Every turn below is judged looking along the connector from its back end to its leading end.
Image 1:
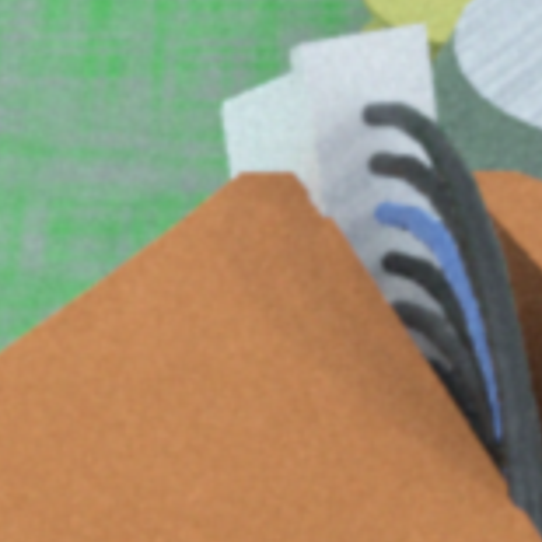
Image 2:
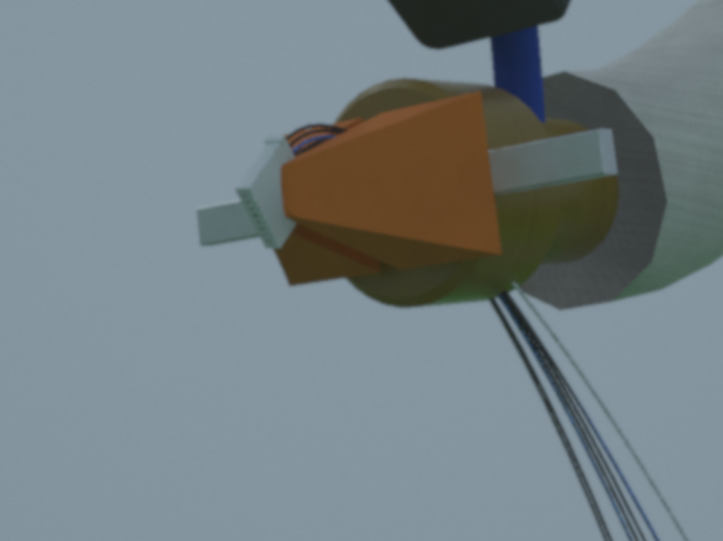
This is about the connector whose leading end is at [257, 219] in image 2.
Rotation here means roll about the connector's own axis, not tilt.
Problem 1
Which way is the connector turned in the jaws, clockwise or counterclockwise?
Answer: Counterclockwise
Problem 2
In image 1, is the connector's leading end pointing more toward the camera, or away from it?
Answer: Away
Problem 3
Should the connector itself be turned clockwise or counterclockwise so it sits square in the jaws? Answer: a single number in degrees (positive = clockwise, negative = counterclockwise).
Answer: +9
